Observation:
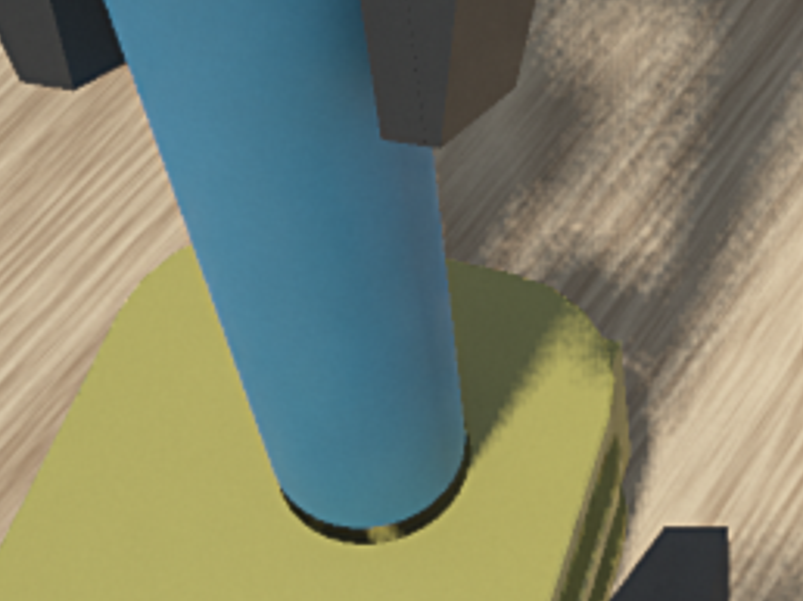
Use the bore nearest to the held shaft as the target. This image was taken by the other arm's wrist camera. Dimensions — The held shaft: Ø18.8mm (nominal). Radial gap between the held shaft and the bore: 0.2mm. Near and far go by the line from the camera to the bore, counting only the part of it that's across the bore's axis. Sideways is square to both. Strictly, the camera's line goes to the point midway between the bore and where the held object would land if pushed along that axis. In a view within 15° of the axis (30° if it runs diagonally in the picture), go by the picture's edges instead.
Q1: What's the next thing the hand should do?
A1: Swing the held shaft's upper end 3° left and 4° away from the camera, pivoting on its tip. Then guide it straight in.
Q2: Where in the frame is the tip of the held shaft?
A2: (367, 440)
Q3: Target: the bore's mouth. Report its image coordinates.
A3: (374, 458)
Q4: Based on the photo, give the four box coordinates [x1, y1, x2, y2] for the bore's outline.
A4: [277, 376, 470, 544]
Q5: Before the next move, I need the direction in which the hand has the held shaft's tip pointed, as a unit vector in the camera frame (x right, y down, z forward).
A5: [-0.15, 0.45, 0.88]
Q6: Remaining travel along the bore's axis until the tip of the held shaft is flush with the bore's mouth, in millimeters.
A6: 4 mm
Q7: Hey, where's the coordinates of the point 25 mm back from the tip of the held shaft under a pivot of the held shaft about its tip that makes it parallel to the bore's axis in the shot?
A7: (317, 303)
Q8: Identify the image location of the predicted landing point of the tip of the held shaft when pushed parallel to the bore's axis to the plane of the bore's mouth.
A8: (374, 458)
